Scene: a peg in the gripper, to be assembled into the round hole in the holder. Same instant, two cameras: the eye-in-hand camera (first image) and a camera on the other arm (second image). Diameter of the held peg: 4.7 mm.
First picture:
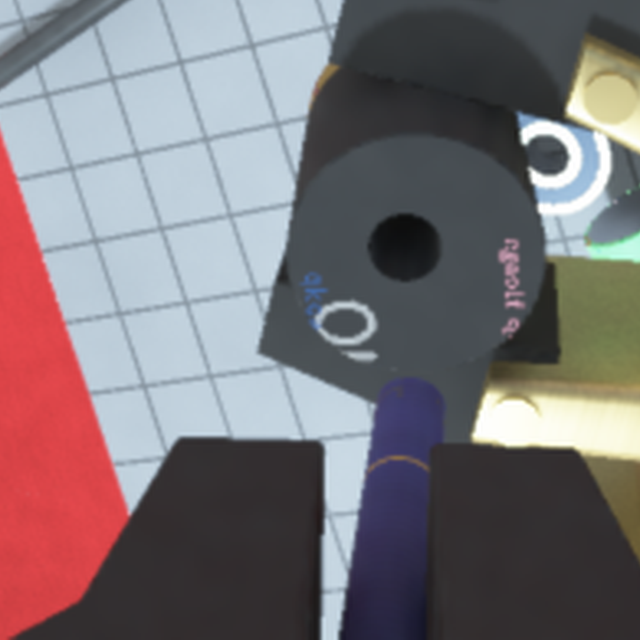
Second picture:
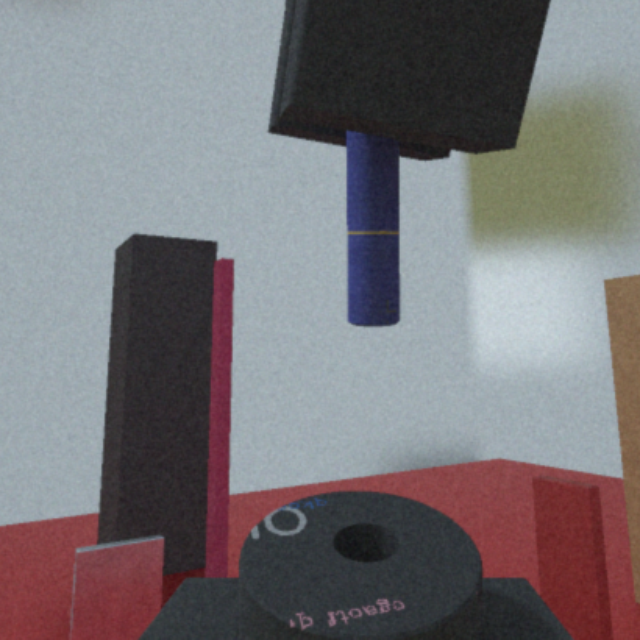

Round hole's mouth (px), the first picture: (405, 247)
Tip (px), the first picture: (411, 405)
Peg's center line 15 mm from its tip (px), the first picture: (389, 584)
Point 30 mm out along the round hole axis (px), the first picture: (409, 511)
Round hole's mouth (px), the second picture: (366, 542)
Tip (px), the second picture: (373, 323)
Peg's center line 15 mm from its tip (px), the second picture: (372, 153)
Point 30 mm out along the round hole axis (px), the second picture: (375, 214)
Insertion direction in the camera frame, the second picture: [-0.03, 1.00, 0.09]
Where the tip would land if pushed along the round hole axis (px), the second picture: (367, 543)
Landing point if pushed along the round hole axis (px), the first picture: (408, 246)

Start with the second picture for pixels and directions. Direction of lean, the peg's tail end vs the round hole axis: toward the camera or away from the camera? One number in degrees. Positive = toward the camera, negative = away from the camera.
-5

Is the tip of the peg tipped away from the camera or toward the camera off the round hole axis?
Toward

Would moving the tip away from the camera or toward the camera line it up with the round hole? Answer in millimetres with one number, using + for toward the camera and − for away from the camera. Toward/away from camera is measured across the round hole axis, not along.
-0.2

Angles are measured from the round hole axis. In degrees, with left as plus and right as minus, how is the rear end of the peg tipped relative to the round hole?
+2°

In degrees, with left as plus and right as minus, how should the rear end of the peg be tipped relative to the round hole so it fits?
-2°
